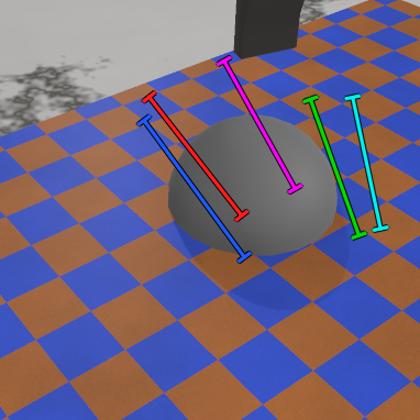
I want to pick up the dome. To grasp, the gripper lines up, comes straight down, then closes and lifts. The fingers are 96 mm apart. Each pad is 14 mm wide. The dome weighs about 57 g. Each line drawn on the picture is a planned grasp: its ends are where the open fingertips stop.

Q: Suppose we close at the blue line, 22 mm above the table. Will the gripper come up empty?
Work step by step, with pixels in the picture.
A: Open fingertips: (144, 120) and (244, 257)
Way in: clear.
The fingers overlap it by 4 mm from their tips.
They meet a corner or a slope.
That's too steep for friction to hold.
Answer: Yes.
